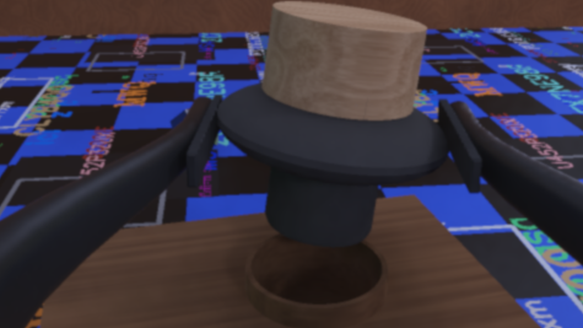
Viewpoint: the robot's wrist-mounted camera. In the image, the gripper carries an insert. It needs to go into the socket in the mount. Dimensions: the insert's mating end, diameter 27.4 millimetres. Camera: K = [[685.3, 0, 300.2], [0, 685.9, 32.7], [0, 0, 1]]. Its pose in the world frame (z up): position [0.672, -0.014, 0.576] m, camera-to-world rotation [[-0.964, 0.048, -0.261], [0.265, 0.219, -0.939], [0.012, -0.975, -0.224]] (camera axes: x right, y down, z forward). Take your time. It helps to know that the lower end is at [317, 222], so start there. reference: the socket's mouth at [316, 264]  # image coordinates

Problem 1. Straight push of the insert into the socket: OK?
Not yet. Tilt the insert's top 7° left and 4° closer to the camera, pivoting on its lower end. Shift the insert 11.8 mm closer to the camera. Then slide it straight in.

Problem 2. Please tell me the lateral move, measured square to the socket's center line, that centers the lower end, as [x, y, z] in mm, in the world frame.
[3.5, 11.3, 0.0]

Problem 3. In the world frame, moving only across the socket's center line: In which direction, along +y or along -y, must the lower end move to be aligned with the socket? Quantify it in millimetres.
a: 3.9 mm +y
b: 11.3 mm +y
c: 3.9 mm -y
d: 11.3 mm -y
b

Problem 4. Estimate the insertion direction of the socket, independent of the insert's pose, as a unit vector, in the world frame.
[0.00, 0.00, -1.00]

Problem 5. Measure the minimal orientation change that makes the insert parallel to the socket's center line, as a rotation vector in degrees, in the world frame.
[-1, 8, 0]

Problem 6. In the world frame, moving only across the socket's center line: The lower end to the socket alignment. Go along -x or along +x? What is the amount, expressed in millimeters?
+x, 3.5 mm

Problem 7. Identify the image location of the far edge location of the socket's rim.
[317, 231]

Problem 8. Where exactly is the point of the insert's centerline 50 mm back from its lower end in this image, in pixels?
[347, 29]

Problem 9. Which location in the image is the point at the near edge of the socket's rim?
[315, 304]

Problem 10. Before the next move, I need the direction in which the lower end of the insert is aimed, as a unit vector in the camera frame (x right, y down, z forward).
[-0.14, 0.98, 0.17]

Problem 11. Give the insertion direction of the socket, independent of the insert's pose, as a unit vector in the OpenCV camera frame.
[-0.01, 0.97, 0.22]

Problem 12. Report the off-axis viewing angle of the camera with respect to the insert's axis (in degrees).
65°

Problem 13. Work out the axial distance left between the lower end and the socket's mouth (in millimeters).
4.8 mm

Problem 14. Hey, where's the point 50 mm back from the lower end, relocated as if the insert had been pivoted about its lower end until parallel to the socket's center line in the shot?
[321, 29]

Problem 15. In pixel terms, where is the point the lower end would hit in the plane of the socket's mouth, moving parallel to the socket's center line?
[317, 239]

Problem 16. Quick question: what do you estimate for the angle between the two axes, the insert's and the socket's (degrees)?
8°
